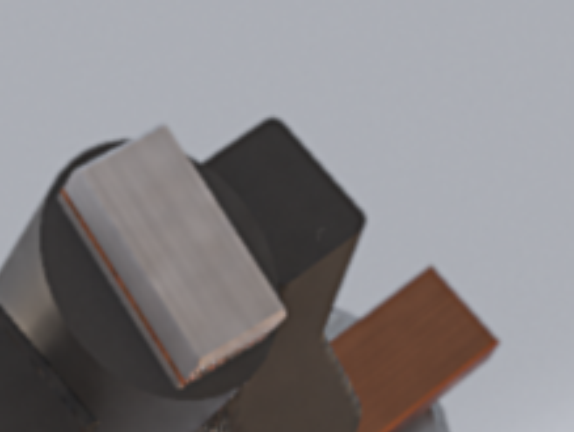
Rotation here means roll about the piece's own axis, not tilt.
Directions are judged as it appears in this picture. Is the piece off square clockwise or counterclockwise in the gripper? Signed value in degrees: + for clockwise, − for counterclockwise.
+5
